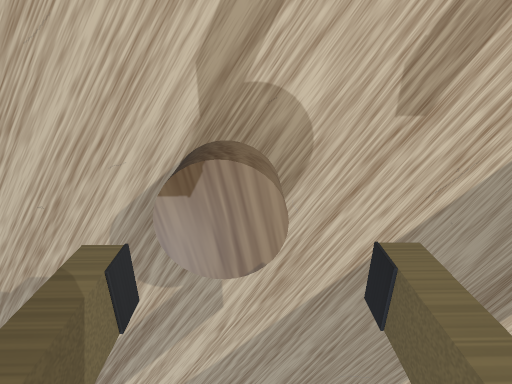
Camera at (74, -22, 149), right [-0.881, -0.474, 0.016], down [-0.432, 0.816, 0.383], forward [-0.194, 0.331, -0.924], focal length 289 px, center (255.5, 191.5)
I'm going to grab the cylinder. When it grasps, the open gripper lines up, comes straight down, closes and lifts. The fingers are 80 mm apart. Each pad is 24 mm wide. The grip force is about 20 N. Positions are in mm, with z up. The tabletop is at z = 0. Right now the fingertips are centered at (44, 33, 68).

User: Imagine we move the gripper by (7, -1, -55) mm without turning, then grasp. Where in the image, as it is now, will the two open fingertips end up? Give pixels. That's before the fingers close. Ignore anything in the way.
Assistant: (162, 197) and (318, 196)

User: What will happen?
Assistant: It's held firmly, and lifts cleanly.

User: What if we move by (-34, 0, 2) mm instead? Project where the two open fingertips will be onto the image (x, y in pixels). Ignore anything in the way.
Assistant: (223, 311) and (445, 309)

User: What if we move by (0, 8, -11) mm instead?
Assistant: (138, 269) and (346, 267)

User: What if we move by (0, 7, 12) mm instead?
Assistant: (112, 313) and (369, 310)
